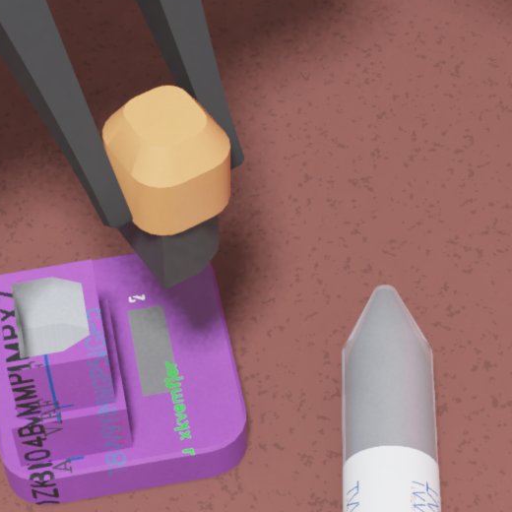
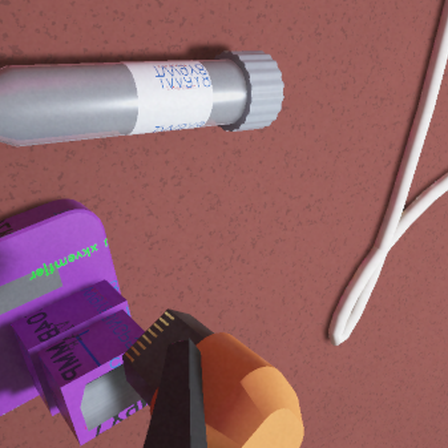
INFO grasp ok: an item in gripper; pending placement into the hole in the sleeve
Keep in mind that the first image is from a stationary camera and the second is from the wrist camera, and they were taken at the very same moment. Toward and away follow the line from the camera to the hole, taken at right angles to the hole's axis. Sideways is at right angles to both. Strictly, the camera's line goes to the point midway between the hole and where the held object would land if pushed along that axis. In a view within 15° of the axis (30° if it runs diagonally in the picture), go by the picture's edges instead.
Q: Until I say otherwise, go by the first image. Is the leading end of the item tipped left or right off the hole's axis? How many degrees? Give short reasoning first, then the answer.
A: Leading end at x=170, y=243
30 mm back along its center line: x=165, y=138
If it were straight, that would be at x=158, y=138
The difference has a component of 7.7 px right
At about 5.46 px/mm, that's 7.7 / 5.46 = 1.4 mm
Its tail end leans asin(1.4 / 30) = 3° that way, so its leading end points left
Final answer: left, 3 deg
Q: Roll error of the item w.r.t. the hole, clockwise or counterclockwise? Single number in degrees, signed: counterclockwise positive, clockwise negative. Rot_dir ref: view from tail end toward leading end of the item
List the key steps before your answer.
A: Across its leading end, its midline runs from x=139, y=258 to x=200, y=228
Matched to the hole, that would run from x=135, y=248 to x=205, y=238
So it's rolled about 22° counterclockwise
Final answer: 22
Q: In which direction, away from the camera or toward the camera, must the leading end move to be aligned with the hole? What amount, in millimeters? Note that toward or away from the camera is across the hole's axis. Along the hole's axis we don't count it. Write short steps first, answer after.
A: The first image: leading end at x=170, y=243, hole at x=50, y=314
The second image: leading end at x=161, y=349, hole at x=116, y=391
Let g be the gap along the axis, d the offset away from the first image's camera, and s the offset to the right in the first image
s ≈ 26.3 mm
In the first image it looks 8.7 mm out along the axis: 0.62 g + 0.78 d - 0.05 s = 8.7
In the second image it looks -0.5 mm out along the axis: 0.71 g - 0.2 d - 0.68 s = -0.5
Solving: g = 23.0 mm, d = -5.4 mm
Final answer: away, 5.4 mm
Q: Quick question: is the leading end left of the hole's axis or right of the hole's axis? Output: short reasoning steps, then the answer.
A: Leading end at x=170, y=243, hole at x=50, y=314
Gap along the axis ≈ 23.0 mm
Pushed straight in, it lands at x=178, y=314
Its miss has a component of 126.4 px right
Scale that way ≈ 4.81 px/mm
Offset = 126.4 / 4.81 = 26.3 mm
Final answer: right
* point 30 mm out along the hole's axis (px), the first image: x=30, y=221
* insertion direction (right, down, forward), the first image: [0.10, 0.64, 0.76]
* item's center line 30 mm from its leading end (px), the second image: x=247, y=430
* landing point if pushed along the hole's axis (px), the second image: x=114, y=302
